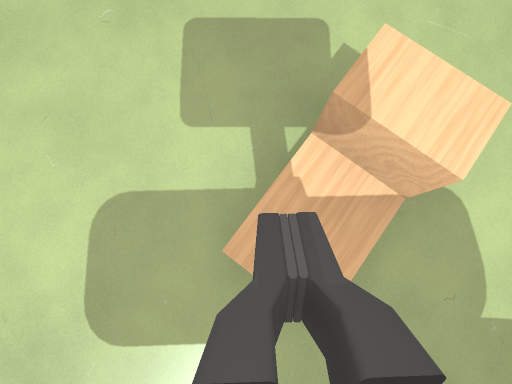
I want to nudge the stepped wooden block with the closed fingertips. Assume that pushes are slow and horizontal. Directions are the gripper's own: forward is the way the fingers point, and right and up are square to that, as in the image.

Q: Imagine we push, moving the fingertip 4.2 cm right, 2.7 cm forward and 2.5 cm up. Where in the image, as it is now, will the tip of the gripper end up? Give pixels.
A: (411, 117)

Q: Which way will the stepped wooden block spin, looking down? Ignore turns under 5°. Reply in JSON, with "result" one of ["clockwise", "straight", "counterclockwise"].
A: {"result": "straight"}
